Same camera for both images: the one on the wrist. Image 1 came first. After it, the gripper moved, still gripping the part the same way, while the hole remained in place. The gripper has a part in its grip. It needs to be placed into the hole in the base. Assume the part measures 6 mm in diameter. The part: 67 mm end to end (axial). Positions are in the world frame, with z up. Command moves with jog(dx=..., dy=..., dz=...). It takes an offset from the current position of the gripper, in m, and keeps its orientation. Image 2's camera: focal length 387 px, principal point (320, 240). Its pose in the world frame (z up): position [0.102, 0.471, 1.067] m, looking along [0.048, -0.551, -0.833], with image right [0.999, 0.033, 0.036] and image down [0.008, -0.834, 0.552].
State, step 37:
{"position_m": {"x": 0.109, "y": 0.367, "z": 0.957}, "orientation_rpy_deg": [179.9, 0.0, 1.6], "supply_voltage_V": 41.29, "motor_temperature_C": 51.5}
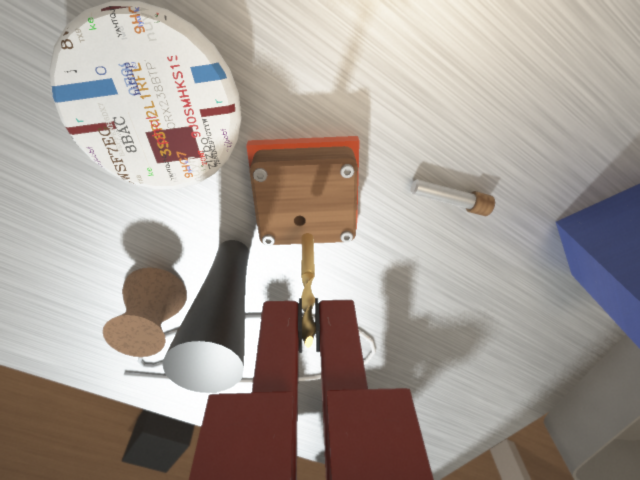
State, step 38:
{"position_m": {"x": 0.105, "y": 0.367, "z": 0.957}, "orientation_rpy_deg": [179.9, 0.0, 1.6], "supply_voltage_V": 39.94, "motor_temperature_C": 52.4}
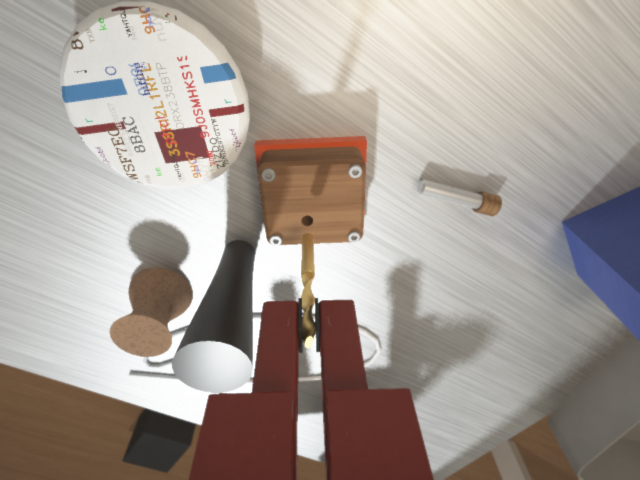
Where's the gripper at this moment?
{"x": 0.105, "y": 0.367, "z": 0.957}
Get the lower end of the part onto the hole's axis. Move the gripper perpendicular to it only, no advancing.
jog(dx=0.000, dy=0.000, dz=0.000)
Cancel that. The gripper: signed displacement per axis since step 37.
{"x": -0.004, "y": 0.000, "z": 0.000}
